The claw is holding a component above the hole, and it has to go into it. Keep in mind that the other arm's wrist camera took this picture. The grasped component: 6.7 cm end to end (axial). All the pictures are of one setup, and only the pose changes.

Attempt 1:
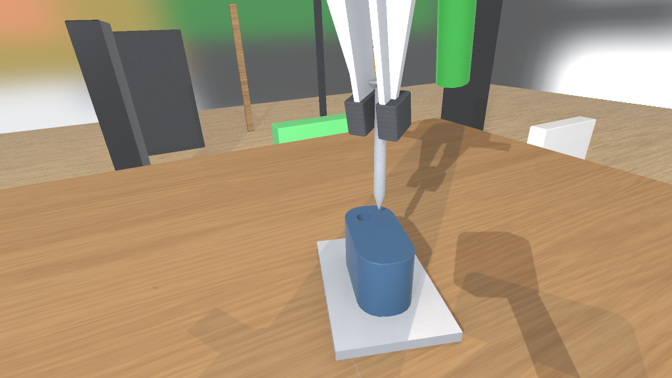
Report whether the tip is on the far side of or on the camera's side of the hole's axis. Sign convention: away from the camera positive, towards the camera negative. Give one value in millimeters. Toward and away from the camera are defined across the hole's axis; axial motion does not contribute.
1.3
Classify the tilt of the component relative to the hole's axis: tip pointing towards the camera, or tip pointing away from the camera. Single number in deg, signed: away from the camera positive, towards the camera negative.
0
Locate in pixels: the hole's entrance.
(364, 216)
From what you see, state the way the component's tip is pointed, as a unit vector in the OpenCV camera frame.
[0.04, 0.91, 0.42]

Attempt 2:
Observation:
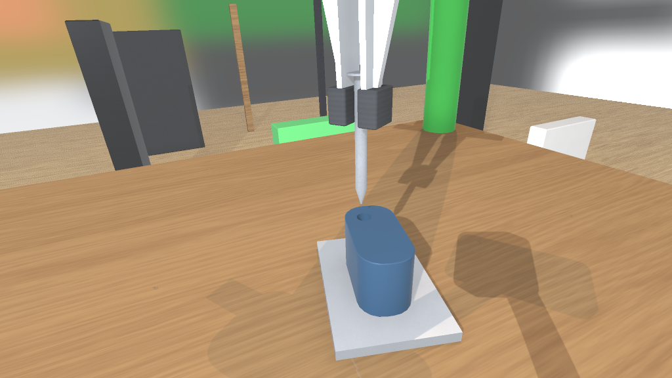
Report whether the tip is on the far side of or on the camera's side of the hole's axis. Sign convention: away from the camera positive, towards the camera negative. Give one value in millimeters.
0.2
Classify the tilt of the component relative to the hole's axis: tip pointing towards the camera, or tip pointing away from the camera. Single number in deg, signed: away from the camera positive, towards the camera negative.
0
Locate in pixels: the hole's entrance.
(364, 216)
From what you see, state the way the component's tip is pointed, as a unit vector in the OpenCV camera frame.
[0.04, 0.91, 0.42]

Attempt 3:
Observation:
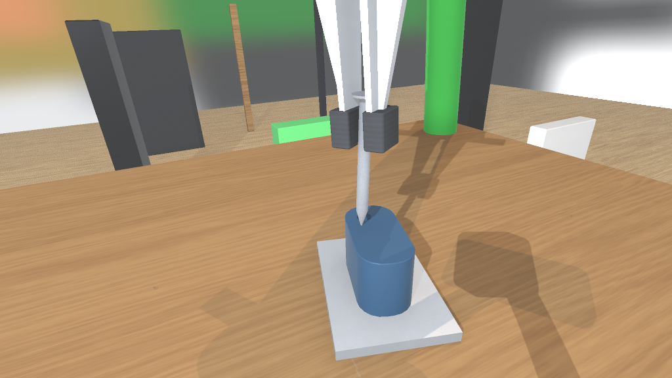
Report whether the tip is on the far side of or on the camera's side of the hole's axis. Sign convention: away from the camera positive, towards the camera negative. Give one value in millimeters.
-8.7
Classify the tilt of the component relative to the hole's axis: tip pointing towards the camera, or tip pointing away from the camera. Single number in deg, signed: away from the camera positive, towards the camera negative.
1
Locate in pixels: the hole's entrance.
(364, 216)
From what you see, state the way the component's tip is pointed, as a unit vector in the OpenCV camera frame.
[0.00, 0.90, 0.44]

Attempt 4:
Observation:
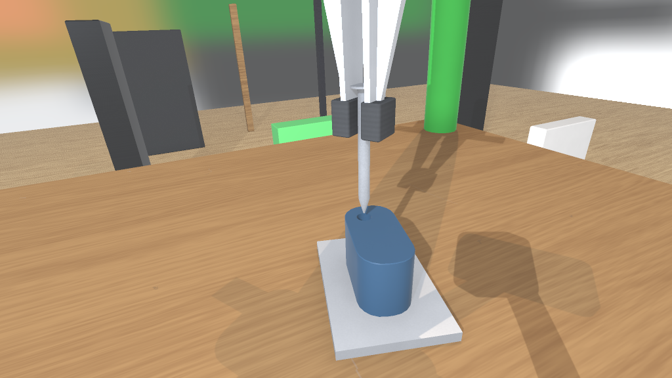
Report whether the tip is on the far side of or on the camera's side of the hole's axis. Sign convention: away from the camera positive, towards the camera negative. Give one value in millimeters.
0.0
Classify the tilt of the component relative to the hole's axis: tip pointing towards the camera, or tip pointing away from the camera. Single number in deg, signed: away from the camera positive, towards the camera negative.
0
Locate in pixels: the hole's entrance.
(364, 216)
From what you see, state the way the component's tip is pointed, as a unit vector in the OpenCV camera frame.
[0.04, 0.91, 0.42]
